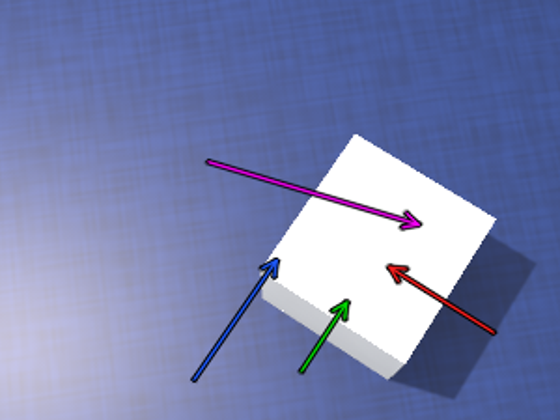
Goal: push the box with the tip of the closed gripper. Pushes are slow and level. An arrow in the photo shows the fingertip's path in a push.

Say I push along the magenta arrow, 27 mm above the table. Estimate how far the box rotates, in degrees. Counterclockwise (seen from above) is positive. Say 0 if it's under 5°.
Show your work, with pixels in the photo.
The push goes from [208, 161] to [418, 224].
In the photo, it goes mostly right.
The center of mass is at [372, 261].
The push's line passes above the center of mass.
Pushing right, above the center of mass, turns it clockwise.
Answer: -45
